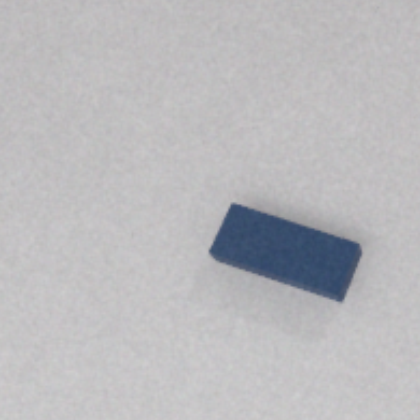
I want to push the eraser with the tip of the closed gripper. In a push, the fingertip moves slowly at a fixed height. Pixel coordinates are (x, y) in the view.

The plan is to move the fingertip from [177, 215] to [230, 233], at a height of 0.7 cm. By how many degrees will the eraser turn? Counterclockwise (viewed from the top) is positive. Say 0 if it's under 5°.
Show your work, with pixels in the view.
In the view, it goes mostly right.
The center of mass is at [286, 252].
The push's line passes through the center of mass.
Pushing right, through the center of mass, slides it with almost no turn.
Answer: 0
